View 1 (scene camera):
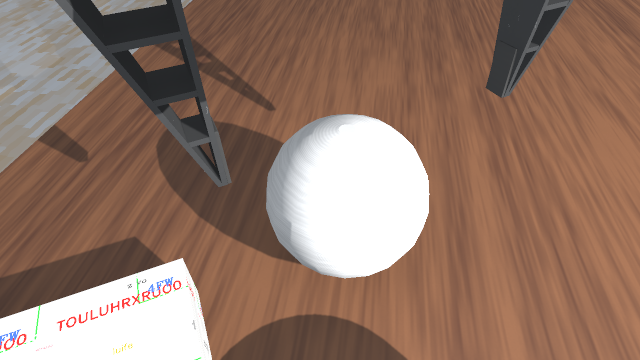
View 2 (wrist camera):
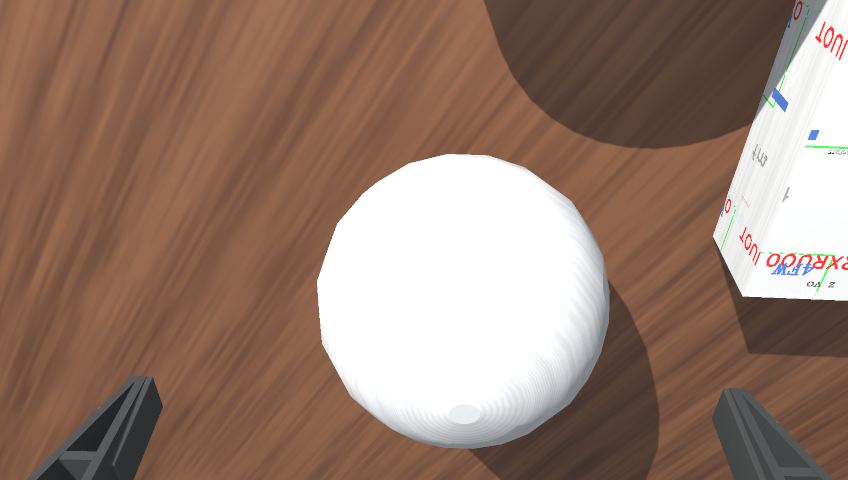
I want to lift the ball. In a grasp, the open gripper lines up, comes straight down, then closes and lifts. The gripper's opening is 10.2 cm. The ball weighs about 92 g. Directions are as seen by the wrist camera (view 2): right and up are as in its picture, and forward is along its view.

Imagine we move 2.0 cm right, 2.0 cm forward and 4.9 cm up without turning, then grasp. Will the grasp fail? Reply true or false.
true
